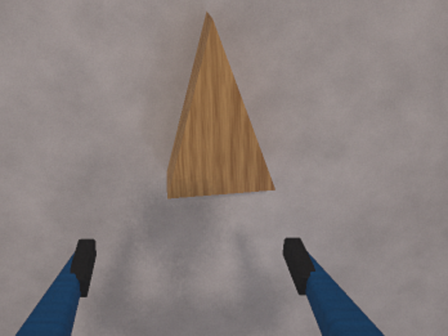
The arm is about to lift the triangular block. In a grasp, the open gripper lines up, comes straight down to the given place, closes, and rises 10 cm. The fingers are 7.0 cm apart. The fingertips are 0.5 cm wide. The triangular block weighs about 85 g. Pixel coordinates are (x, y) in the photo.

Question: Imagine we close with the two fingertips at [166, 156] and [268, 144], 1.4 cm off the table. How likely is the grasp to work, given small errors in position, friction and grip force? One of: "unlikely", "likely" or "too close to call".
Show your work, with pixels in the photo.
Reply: Way in: clear.
The fingers overlap it by 2.1 cm from their tips.
Width at the pads: 5.9 cm
Once gripped, the pads press on it about 15° from head-on.
Weight: about 85 g
Center of mass: [215, 130], 1.7 cm horizontally from the middle of where it's gripped
The pads can hold that.
Answer: likely
